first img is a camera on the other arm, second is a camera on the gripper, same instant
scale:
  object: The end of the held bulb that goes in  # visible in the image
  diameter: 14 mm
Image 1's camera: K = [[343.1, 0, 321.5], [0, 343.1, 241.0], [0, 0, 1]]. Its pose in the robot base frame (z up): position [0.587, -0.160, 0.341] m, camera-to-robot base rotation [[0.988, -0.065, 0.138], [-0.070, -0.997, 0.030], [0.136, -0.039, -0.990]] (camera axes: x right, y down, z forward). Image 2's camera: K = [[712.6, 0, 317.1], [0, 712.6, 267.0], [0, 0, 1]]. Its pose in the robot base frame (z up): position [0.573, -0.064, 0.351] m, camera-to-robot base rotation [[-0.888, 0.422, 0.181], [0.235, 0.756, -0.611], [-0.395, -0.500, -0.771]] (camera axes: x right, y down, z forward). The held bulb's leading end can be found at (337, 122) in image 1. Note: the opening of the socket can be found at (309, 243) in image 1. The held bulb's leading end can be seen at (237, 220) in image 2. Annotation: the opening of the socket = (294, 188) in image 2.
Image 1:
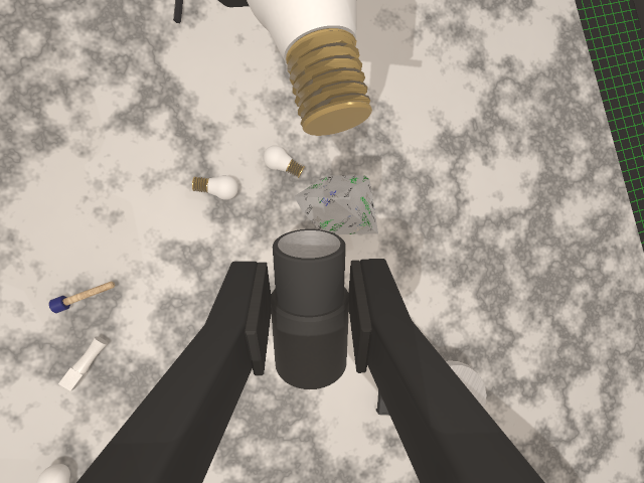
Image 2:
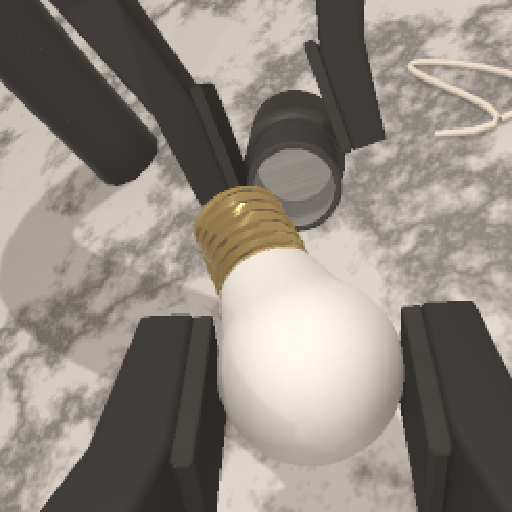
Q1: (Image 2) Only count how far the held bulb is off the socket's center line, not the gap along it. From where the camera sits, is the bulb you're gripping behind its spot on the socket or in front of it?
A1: In front
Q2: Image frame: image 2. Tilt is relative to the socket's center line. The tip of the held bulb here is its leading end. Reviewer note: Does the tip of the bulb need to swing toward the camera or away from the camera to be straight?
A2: The tip needs to swing 17.9° away from the camera.
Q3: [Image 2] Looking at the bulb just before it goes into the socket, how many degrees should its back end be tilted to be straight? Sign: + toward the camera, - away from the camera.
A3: +17.9°
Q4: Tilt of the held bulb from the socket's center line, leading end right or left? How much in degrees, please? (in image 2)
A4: 23.8° left
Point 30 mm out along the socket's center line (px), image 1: (307, 113)
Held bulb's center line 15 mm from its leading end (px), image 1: (318, 45)
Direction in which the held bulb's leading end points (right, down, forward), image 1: [0.24, 0.97, -0.01]
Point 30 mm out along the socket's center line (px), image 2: (293, 255)
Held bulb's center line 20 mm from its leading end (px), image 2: (285, 317)
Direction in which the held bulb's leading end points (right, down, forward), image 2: [-0.38, -0.67, 0.63]
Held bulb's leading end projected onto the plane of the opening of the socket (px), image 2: (250, 161)
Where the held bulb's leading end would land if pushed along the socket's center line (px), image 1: (334, 258)
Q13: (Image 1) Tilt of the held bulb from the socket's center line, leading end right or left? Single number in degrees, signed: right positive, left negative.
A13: 13.8
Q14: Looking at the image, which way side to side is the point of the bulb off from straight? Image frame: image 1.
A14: Right
